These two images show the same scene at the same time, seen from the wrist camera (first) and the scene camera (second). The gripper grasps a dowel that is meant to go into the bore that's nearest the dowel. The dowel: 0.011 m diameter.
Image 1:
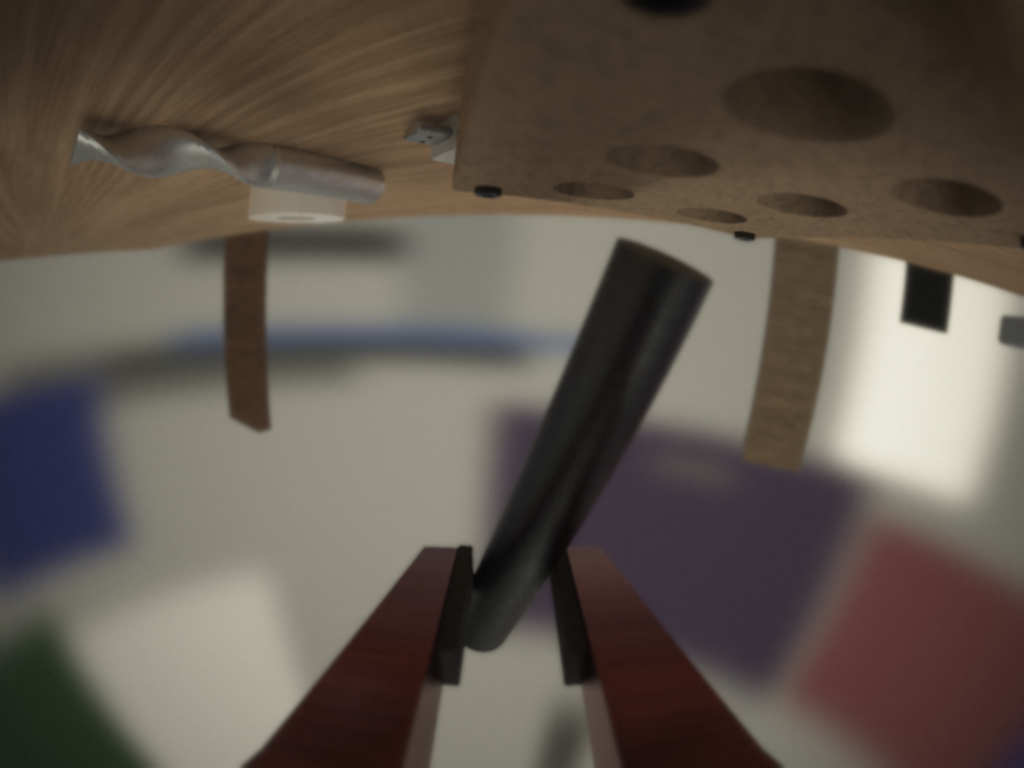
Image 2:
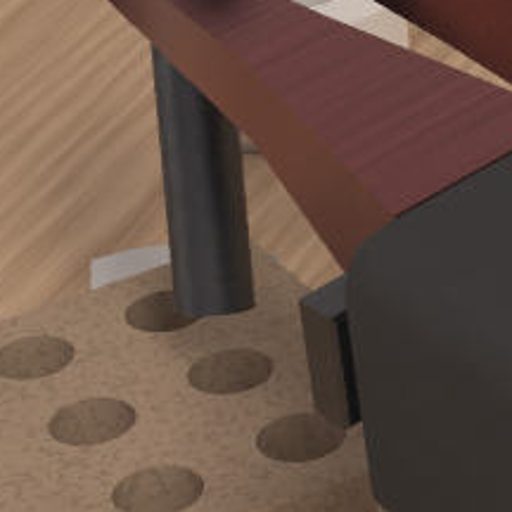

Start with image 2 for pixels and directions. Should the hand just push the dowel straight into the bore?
No. Swing the dowel's back end 3 degrees to the left and 21 degrees nearer to the camera, pivoting on its leading end. Shift the dowel 1 mm to the right and 1 mm further from the camera. Then push it straight in.
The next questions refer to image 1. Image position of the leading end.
(665, 259)
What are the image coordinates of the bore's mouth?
(662, 162)
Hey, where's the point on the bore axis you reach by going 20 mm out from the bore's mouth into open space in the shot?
(645, 350)
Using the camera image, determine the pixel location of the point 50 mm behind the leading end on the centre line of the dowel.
(516, 563)
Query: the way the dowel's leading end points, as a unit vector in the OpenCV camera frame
[0.30, -0.82, -0.48]
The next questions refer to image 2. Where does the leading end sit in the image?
(215, 309)
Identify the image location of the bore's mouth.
(230, 371)
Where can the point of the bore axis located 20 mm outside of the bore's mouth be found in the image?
(213, 243)
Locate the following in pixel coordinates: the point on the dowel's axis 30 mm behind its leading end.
(195, 89)
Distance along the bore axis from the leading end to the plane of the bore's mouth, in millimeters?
10 mm
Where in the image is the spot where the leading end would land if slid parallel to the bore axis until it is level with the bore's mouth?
(224, 374)
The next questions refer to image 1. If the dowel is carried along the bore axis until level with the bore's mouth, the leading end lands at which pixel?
(672, 164)
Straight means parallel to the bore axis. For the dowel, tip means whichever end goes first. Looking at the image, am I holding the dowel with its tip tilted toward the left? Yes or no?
No
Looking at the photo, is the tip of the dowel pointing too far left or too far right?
It's pointing too far right.
